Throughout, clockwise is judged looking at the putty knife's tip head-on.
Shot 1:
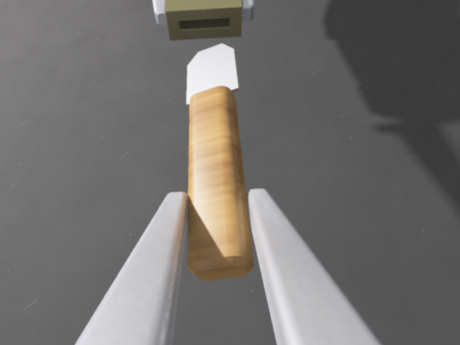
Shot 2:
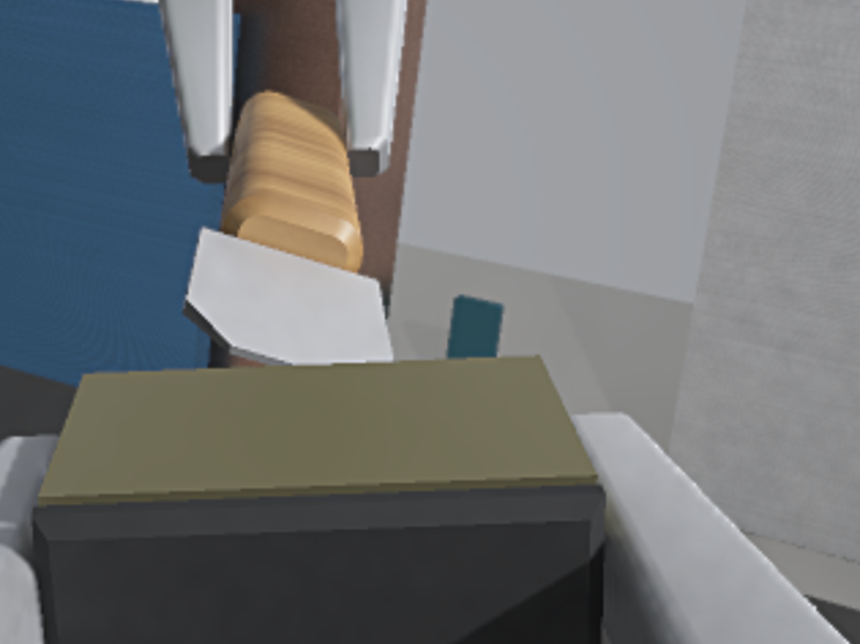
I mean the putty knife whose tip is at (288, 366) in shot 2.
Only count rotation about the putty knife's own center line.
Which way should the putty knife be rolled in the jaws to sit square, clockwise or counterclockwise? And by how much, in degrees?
20° counterclockwise
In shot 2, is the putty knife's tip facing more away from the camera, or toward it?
toward
